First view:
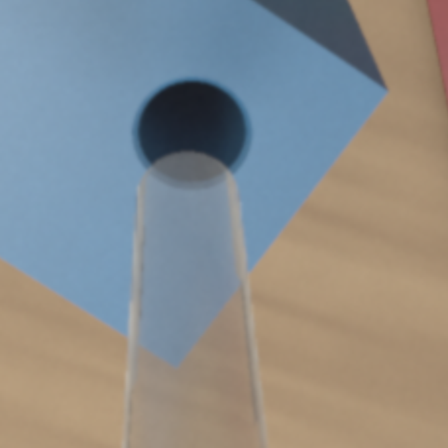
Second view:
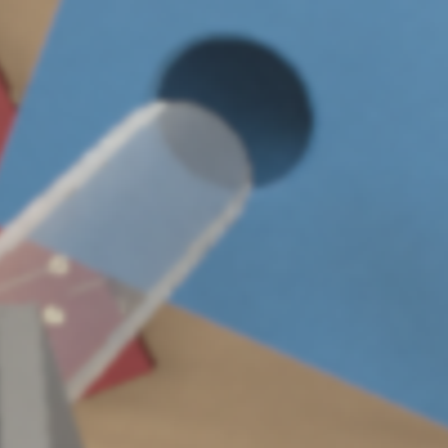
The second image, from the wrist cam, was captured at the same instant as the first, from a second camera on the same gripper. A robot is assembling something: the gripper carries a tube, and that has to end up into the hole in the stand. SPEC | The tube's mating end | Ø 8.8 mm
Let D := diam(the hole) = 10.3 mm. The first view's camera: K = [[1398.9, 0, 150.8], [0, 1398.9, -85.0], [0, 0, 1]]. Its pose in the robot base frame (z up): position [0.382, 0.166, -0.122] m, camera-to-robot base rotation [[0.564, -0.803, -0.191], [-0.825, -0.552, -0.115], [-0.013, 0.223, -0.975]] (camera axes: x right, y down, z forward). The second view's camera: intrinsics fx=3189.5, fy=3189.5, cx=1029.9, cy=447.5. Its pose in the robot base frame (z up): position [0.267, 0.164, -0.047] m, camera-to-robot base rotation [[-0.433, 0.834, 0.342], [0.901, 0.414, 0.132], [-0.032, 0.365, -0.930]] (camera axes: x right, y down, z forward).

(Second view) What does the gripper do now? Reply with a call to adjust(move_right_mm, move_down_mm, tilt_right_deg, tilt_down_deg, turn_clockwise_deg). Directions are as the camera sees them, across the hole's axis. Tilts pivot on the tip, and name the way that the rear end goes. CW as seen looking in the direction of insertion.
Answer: adjust(-0.5, 0.4, 0, 0, 0)
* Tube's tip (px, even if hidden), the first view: (187, 195)
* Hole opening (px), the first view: (192, 133)
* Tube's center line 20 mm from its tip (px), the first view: (191, 313)
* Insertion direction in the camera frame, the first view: [0.01, -0.22, 0.97]
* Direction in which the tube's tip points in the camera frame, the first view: [0.01, -0.22, 0.97]
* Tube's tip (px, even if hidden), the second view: (183, 167)
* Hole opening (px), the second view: (232, 116)
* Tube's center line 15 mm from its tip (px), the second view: (109, 242)
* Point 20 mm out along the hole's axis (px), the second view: (142, 207)
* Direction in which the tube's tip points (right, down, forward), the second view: [0.03, -0.37, 0.93]
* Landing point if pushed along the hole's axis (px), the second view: (240, 109)
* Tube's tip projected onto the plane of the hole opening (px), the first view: (185, 137)

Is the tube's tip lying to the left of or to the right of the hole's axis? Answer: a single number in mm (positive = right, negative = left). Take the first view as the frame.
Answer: -0.6
